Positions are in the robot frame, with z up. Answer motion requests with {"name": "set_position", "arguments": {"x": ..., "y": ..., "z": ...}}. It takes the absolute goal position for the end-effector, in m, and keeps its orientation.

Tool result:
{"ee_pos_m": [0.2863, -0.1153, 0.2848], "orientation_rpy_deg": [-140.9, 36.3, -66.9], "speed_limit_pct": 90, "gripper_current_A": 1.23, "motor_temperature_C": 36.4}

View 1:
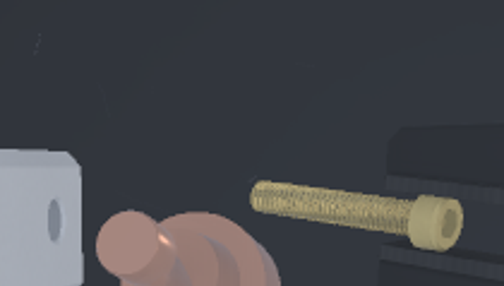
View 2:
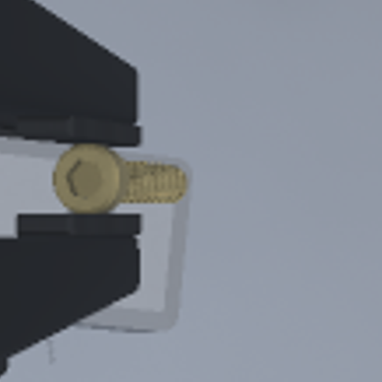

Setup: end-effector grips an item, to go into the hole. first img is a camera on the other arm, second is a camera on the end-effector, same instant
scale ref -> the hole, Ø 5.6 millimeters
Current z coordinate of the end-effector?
0.2848

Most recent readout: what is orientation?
[-140.9, 36.3, -66.9]
